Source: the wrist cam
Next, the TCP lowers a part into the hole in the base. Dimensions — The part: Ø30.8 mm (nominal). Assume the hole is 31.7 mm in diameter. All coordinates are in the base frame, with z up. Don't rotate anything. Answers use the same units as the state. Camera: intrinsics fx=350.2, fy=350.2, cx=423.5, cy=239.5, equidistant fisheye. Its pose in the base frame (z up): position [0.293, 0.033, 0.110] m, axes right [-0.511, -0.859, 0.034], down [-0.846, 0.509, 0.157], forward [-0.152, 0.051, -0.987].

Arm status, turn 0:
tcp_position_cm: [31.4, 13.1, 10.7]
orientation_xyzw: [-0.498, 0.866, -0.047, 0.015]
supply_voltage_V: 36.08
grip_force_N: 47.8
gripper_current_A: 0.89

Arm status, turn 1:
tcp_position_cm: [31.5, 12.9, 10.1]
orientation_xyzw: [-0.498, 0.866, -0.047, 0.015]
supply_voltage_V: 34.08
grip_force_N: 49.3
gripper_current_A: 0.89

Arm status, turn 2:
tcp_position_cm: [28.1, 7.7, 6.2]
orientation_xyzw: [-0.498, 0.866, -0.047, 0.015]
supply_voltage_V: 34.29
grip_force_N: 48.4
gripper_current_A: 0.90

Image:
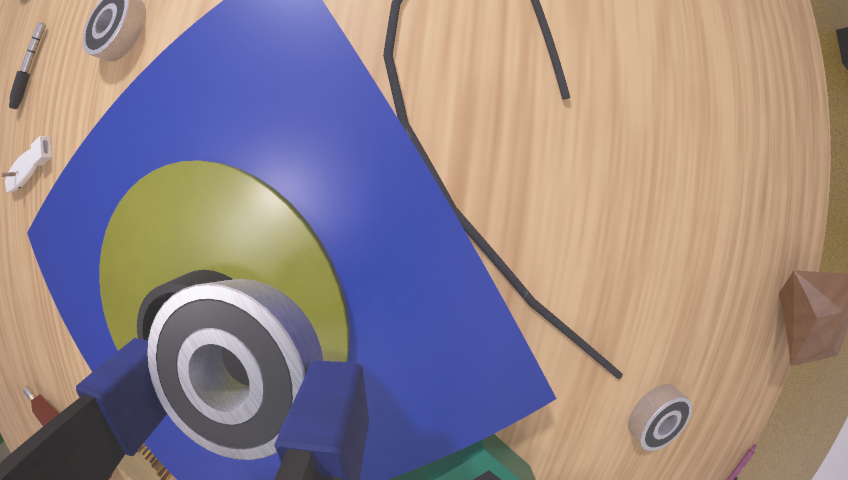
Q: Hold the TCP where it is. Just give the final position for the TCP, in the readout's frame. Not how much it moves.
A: [28.1, 7.7, 6.2]

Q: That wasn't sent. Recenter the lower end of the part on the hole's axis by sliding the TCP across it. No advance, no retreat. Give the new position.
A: [28.7, 10.0, 6.2]
